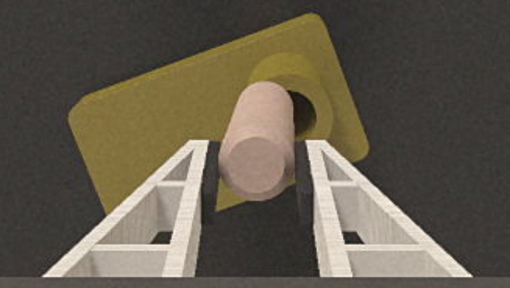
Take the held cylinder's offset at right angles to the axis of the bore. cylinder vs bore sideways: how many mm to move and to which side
5.5 mm, right
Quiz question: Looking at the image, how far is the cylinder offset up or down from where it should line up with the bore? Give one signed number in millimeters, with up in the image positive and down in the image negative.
+3.0 mm
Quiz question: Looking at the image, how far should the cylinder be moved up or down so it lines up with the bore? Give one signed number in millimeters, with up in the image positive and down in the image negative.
-3.0 mm
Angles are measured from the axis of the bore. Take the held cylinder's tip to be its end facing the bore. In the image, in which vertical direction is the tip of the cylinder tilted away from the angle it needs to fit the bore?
Down
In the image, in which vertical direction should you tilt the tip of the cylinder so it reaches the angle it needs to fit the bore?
Up
